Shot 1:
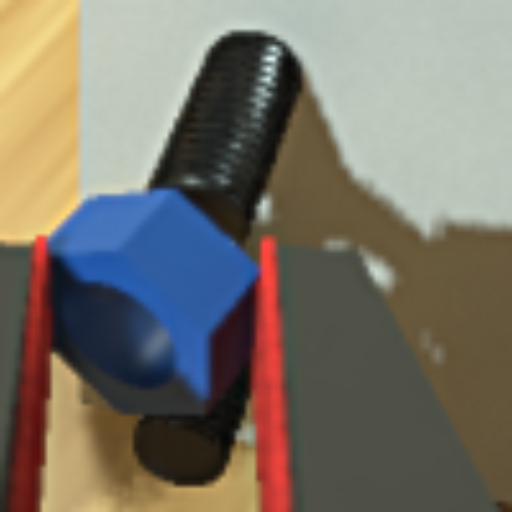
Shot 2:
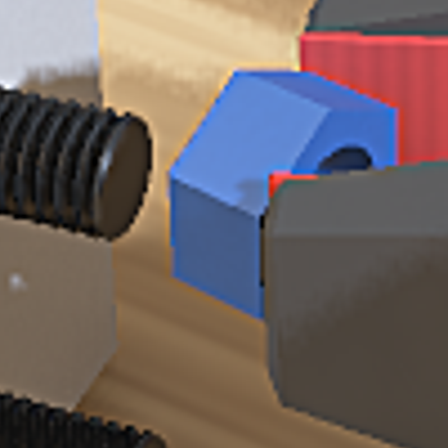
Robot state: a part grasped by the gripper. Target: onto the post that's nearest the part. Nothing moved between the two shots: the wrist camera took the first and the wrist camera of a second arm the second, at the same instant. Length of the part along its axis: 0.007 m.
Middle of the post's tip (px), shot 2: (127, 179)
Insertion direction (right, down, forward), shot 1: [0.28, -0.66, 0.70]
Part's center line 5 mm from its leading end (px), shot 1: (133, 318)

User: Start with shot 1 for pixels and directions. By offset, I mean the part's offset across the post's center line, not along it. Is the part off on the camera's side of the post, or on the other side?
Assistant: the camera's side

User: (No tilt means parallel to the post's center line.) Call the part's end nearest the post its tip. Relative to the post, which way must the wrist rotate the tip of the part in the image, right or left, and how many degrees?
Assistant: Left, 15 degrees
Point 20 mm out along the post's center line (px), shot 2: (446, 253)
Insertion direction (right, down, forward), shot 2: [-0.89, -0.20, 0.40]
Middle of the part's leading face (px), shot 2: (236, 171)
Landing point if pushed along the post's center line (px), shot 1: (201, 203)
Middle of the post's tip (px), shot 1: (192, 223)
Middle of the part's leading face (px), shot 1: (174, 271)

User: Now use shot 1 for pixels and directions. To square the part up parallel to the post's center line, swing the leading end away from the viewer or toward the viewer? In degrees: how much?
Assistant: 5 deg away

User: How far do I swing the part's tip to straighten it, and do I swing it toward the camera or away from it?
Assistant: 5°, away from the camera
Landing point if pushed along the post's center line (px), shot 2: (129, 146)

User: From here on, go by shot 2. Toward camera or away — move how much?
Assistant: 0.8 mm away from the camera.

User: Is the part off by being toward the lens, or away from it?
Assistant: Toward the lens, 0.8 mm.
